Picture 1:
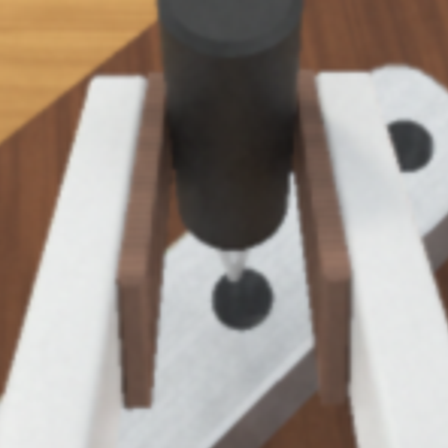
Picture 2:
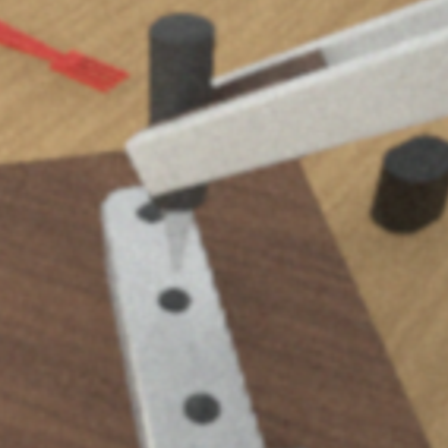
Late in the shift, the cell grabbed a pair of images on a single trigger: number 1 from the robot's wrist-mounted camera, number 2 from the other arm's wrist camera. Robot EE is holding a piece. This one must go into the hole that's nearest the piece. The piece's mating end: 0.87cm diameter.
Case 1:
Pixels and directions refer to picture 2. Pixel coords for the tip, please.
(175, 273)
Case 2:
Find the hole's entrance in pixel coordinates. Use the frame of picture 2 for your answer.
(174, 300)
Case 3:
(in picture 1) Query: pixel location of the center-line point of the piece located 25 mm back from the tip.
(233, 191)
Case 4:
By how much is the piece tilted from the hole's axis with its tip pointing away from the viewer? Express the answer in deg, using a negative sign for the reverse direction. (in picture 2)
-7
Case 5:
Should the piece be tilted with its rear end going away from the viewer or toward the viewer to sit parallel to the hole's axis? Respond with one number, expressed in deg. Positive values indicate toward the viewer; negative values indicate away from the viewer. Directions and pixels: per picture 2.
7
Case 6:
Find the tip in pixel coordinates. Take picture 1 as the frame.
(234, 275)
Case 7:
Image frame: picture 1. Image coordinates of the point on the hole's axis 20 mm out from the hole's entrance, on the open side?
(225, 248)
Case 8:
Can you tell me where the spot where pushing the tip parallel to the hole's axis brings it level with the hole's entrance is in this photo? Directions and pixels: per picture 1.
(242, 300)
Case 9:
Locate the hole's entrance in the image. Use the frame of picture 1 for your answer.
(242, 298)
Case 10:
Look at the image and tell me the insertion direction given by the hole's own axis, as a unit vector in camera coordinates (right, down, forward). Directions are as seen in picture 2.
[0.03, 0.67, 0.74]
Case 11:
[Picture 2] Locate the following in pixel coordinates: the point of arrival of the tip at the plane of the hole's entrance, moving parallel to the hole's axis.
(175, 300)
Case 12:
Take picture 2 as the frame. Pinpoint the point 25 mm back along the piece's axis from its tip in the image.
(178, 190)
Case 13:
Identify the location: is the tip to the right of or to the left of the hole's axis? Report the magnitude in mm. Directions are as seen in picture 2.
0.2 mm right
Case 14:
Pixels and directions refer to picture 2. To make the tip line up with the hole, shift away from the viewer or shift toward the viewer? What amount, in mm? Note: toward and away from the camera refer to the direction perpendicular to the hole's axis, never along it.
0.1 mm away
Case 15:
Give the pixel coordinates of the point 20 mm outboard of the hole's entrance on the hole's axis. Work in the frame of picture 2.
(175, 245)
